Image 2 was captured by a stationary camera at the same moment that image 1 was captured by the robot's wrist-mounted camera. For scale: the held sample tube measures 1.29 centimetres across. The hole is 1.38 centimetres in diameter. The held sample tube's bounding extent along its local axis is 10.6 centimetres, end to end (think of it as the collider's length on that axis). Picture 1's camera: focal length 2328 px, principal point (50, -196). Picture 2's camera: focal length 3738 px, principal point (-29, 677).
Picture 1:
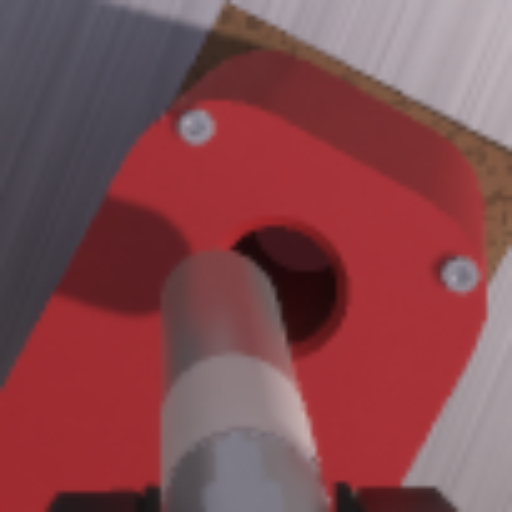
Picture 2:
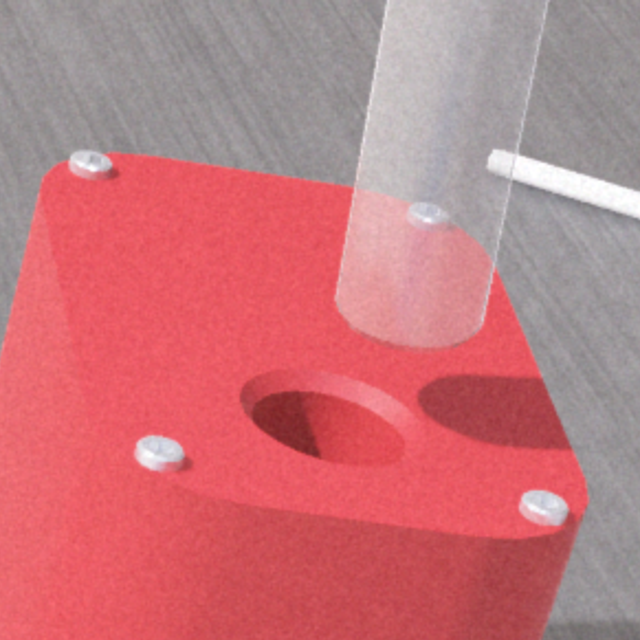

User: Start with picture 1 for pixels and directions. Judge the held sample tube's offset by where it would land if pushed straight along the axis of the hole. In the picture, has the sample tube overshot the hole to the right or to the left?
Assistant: It has overshot to the left.
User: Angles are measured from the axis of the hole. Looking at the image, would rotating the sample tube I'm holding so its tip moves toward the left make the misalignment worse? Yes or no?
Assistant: Yes
